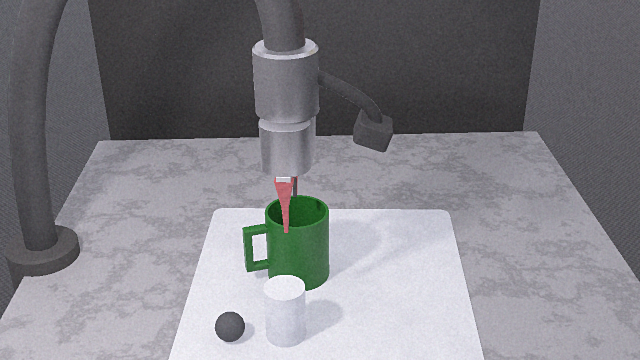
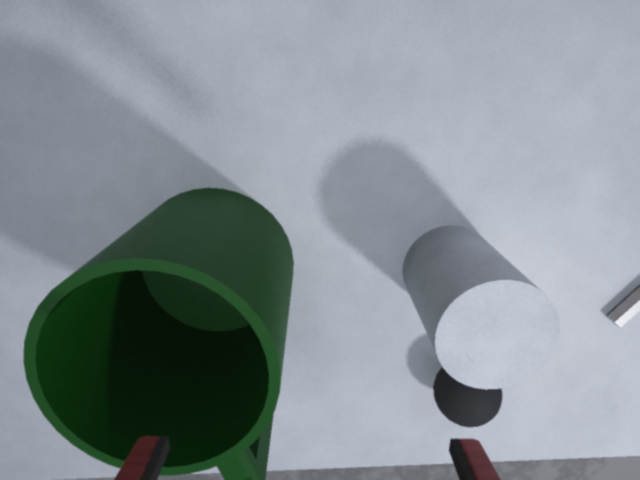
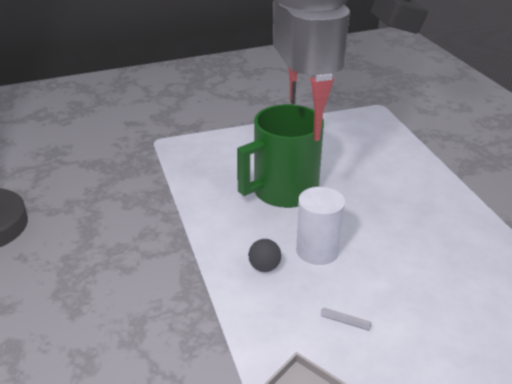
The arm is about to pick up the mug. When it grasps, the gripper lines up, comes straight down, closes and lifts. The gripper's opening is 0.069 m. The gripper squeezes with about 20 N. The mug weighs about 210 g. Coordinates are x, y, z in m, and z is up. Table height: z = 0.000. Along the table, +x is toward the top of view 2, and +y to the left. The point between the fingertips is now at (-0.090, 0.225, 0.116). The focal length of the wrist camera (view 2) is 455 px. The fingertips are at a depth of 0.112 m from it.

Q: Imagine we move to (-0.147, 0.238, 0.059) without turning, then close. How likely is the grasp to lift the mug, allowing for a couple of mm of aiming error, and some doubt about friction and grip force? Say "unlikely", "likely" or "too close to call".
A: too close to call

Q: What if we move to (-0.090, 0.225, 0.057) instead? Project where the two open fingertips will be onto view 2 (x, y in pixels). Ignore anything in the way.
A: (218, 322) and (404, 324)

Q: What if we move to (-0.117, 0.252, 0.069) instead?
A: (142, 406) and (333, 408)

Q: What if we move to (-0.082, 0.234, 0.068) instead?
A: (183, 317) and (386, 319)

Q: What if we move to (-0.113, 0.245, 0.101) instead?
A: (126, 466) and (360, 468)
